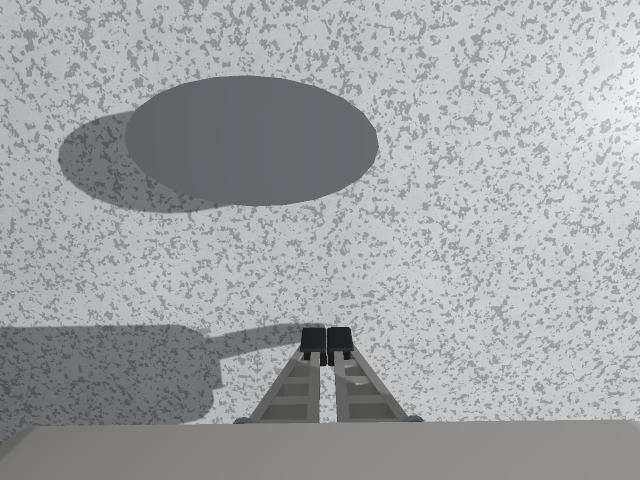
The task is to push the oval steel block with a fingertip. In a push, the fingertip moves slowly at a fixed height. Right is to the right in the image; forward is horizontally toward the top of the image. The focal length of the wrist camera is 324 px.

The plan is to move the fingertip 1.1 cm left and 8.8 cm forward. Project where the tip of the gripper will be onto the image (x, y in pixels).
(296, 100)

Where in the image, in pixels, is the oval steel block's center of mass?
(259, 145)

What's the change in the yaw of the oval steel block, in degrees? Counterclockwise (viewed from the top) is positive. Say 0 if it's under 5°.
34

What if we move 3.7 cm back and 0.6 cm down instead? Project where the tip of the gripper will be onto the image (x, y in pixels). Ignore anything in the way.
(326, 400)

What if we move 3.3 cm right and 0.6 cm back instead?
(407, 348)
